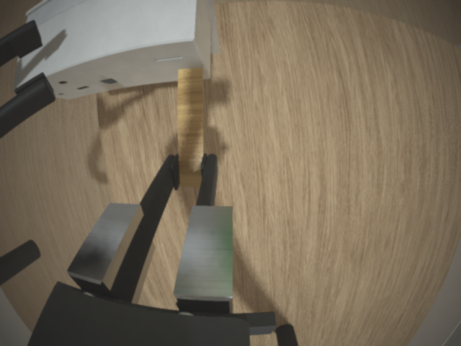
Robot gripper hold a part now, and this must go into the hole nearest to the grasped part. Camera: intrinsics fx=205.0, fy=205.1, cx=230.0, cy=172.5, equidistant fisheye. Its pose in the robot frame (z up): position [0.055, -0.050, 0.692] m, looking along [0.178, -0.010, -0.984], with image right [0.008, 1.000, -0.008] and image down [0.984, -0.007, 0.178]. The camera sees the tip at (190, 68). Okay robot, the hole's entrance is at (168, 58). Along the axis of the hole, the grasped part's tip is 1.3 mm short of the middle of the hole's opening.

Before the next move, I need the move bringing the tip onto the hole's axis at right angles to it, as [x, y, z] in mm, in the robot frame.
[0.0, -10.9, 21.6]

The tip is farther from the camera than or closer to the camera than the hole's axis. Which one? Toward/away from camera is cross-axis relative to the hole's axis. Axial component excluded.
farther

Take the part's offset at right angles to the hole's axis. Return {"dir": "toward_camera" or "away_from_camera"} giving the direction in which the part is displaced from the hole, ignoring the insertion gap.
{"dir": "away_from_camera"}

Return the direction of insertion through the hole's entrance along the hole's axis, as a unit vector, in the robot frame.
[-1.00, 0.00, 0.00]

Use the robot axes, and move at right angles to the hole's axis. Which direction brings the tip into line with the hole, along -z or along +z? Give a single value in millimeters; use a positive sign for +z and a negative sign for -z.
22

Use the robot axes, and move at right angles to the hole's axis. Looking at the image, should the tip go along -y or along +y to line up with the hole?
-y
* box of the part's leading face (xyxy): [178, 67, 203, 70]
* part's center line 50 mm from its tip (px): (190, 134)
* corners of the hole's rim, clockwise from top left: (154, 59), (181, 56), (182, 58), (155, 61)
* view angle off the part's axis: 71°
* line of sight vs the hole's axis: 68°
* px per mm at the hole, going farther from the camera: 0.5
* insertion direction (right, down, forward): [-0.01, -0.98, -0.18]
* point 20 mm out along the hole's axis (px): (167, 86)
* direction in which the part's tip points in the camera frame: [-0.01, -0.98, -0.18]
